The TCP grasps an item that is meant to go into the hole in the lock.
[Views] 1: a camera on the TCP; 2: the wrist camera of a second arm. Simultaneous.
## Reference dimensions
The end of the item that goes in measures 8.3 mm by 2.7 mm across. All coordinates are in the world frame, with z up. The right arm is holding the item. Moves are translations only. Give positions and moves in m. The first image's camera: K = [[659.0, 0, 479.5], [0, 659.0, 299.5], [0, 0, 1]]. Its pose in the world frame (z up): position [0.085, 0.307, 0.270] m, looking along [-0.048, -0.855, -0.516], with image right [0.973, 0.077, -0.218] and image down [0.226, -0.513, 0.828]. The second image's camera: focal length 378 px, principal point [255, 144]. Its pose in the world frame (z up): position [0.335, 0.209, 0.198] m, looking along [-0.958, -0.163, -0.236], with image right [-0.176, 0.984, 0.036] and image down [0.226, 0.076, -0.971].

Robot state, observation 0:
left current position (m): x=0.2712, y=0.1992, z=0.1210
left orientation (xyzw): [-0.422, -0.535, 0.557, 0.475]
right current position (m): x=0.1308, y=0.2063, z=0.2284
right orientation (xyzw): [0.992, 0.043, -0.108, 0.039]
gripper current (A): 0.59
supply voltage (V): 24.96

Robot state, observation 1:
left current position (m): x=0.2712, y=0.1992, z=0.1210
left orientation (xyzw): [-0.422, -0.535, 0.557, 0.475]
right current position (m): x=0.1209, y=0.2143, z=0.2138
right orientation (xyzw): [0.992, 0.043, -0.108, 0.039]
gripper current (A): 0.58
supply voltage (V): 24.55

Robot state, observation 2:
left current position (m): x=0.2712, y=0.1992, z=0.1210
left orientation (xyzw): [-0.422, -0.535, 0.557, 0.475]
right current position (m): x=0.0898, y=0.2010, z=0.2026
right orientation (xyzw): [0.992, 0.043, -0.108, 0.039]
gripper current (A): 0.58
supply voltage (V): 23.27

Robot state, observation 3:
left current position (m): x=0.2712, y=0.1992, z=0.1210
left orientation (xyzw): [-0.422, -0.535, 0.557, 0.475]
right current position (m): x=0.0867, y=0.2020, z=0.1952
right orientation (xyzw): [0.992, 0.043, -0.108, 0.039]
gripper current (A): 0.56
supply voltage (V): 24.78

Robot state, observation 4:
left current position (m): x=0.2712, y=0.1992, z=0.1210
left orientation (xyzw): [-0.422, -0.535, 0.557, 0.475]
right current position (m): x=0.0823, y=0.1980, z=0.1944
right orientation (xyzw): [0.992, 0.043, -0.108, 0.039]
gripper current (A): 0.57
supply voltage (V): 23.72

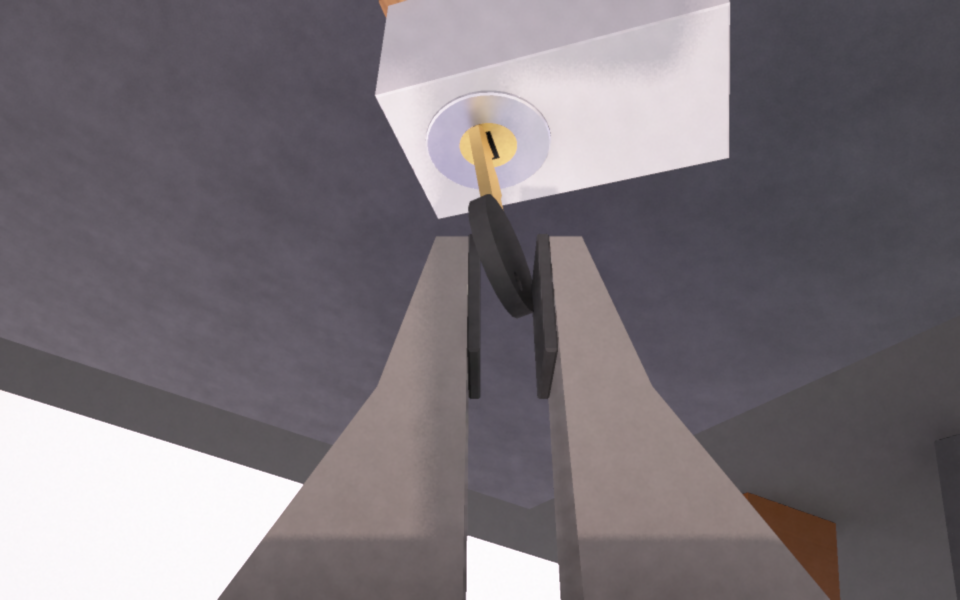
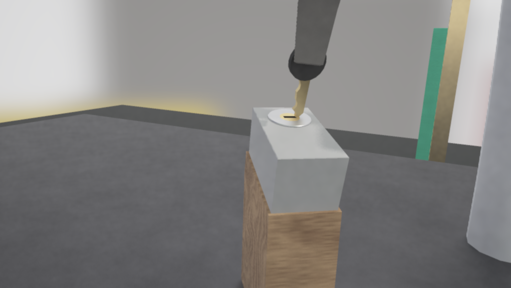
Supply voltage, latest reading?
23.72 V
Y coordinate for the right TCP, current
0.1980 m
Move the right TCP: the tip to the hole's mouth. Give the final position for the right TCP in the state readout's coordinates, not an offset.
x=0.0850, y=0.1935, z=0.1939
